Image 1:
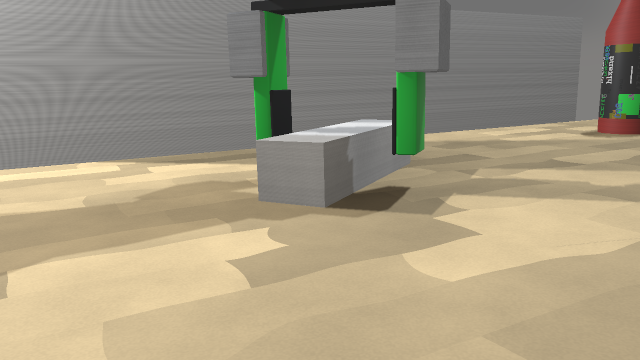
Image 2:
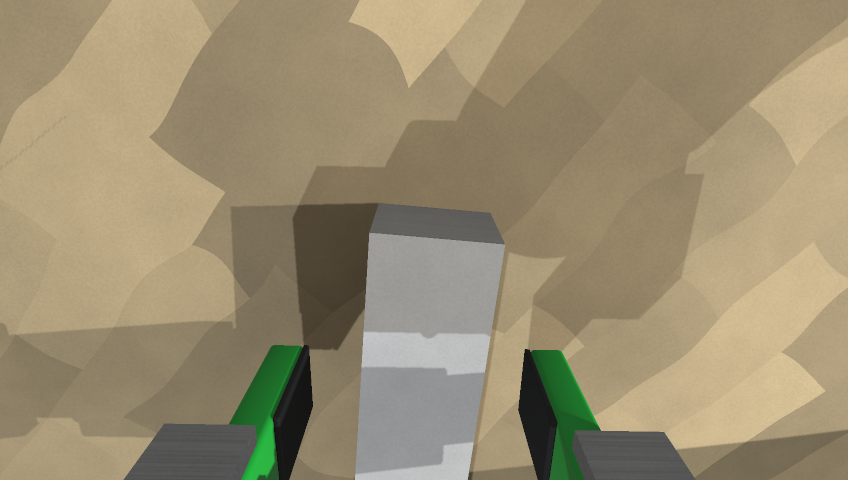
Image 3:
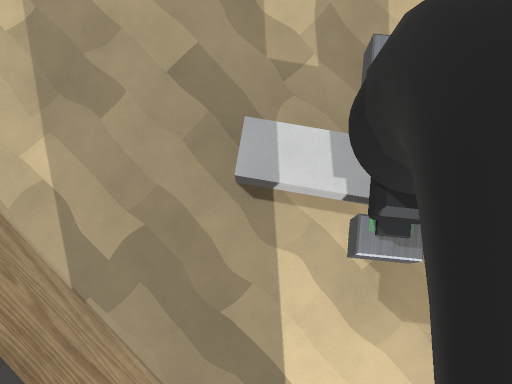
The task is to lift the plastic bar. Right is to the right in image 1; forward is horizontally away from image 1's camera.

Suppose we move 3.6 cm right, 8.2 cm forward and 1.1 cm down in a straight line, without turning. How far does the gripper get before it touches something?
All the way
